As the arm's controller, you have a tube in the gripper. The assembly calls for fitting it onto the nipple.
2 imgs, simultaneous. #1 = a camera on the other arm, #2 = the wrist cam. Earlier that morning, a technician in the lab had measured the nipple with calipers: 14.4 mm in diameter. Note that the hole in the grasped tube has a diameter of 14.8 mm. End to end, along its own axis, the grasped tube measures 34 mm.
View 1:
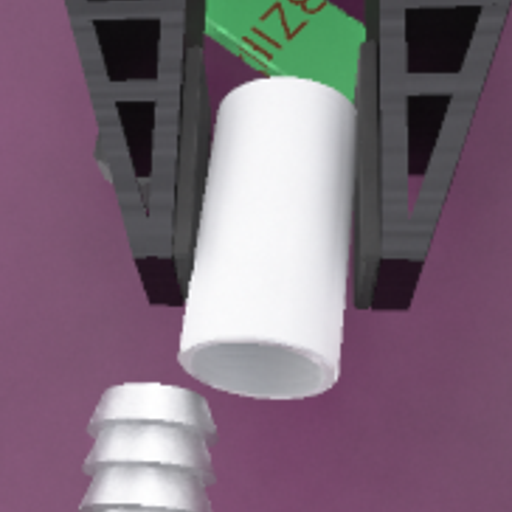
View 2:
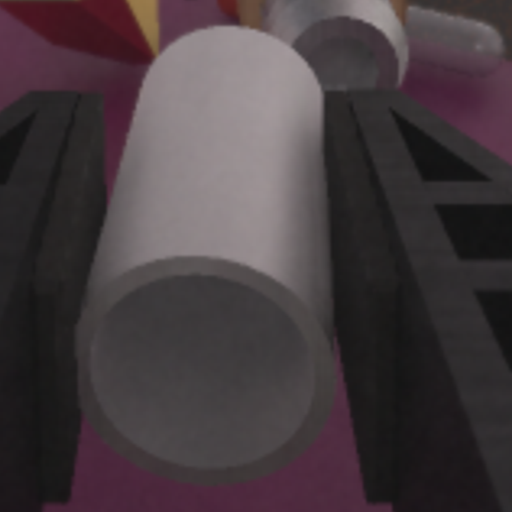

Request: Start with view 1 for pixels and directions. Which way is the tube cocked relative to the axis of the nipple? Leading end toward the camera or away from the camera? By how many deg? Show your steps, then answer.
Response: Leading end at (256,370)
30 mm back along its center line: (284,146)
If it were straight, that would be at (264,135)
The difference has a component of 9.1 px away from the camera
At about 4.28 px/mm, that's 9.1 / 4.28 = 2.1 mm
Its tail end leans asin(2.1 / 30) = 4° that way, so its leading end points toward the camera
Answer: toward, 4°
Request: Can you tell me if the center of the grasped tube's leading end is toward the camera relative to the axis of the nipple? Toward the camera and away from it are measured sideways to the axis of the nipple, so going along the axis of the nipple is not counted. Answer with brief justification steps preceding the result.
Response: View 1: leading end at (256,370), nipple at (154,398)
View 2: leading end at (231,110), nipple at (341,71)
Let g be the gap along the axis, d the offset away from view 1's camera, and s the offset to the right in view 1
s ≈ 10.9 mm
In view 1 it looks 4.0 mm out along the axis: 0.96 g - 0.27 d + 0.01 s = 4.0
In view 2 it looks 0.8 mm out along the axis: 0.4 g + 0.9 d - 0.17 s = 0.8
Solving: g = 4.3 mm, d = 1.0 mm
Answer: no
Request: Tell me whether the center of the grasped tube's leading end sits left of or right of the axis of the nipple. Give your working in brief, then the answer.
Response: Leading end at (256,370), nipple at (154,398)
Gap along the axis ≈ 4.3 mm
Pushed straight on, it lands at (255,407)
Its miss has a component of 101.1 px right
Scale that way ≈ 9.24 px/mm
Offset = 101.1 / 9.24 = 10.9 mm
Answer: right
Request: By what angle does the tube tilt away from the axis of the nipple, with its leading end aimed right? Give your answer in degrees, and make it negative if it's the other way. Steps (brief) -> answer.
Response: Leading end at (256,370)
30 mm back along its center line: (284,146)
If it were straight, that would be at (264,135)
The difference has a component of 21.5 px right
At about 8.27 px/mm, that's 21.5 / 8.27 = 2.6 mm
Its tail end leans asin(2.6 / 30) = 5° that way, so its leading end points left
Answer: -5
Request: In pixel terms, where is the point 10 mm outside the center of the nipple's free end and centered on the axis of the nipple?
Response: (160,313)
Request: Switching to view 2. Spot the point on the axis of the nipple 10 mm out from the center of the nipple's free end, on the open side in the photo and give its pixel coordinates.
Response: (354,117)
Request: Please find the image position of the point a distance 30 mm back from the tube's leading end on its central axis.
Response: (205,334)
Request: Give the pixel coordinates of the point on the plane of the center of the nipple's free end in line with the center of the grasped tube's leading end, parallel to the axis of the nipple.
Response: (230,91)
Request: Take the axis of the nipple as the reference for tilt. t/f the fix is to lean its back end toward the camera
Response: true
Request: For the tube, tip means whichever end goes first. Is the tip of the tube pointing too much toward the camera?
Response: Yes
